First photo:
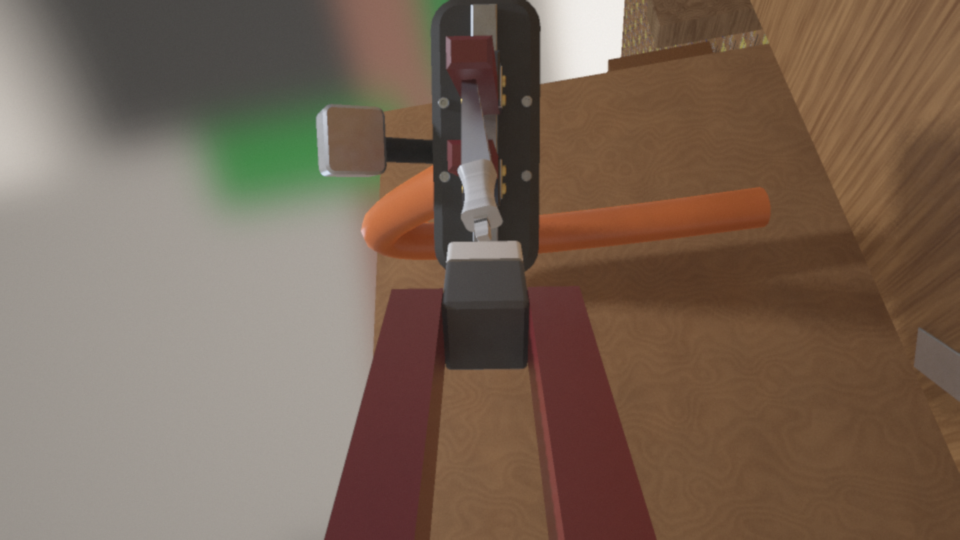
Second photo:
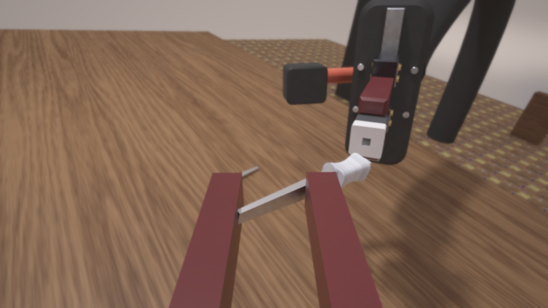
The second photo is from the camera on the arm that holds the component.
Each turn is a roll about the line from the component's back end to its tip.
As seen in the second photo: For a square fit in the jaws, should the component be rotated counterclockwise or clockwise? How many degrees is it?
counterclockwise, 21°
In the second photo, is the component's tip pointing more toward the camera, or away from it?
away
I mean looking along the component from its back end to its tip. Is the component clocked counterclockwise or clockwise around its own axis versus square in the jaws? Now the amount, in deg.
clockwise, 21°
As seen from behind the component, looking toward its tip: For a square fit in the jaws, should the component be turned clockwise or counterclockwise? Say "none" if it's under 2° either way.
counterclockwise
